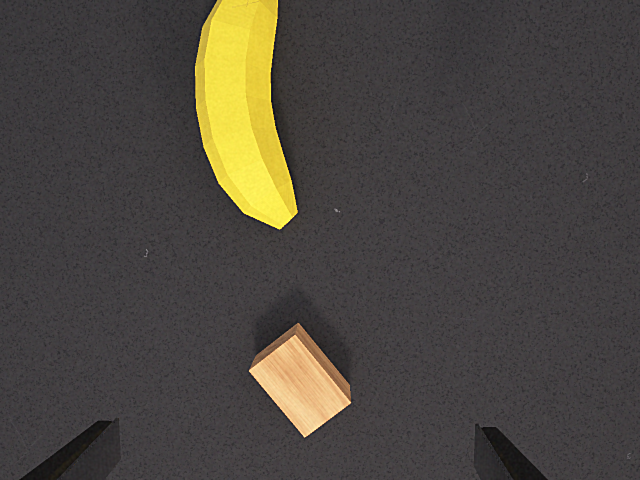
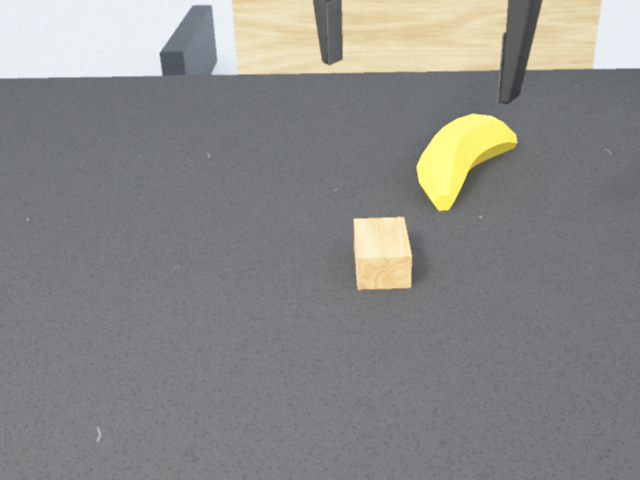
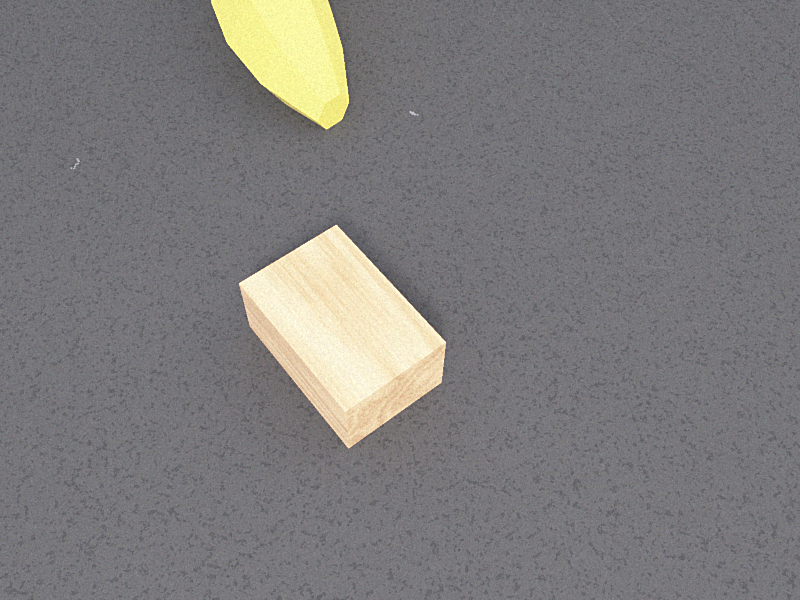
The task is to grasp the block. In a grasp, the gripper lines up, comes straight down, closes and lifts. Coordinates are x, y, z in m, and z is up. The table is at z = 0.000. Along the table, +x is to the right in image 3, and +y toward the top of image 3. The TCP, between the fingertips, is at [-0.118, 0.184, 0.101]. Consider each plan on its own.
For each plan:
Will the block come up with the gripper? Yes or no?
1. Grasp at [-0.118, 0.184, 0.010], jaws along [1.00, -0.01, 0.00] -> No
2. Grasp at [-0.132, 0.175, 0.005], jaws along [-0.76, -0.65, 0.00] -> Yes
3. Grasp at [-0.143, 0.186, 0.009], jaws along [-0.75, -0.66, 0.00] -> No
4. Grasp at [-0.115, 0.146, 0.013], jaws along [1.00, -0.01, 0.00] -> No
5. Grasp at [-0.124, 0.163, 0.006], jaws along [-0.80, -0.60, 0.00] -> Yes
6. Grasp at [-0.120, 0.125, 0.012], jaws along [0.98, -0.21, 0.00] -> No
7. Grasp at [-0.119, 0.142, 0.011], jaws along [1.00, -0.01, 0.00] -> No
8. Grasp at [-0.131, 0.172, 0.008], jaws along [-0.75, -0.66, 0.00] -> Yes
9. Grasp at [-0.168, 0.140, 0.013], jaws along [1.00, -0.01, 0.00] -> No
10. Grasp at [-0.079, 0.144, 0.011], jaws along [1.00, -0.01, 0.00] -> No
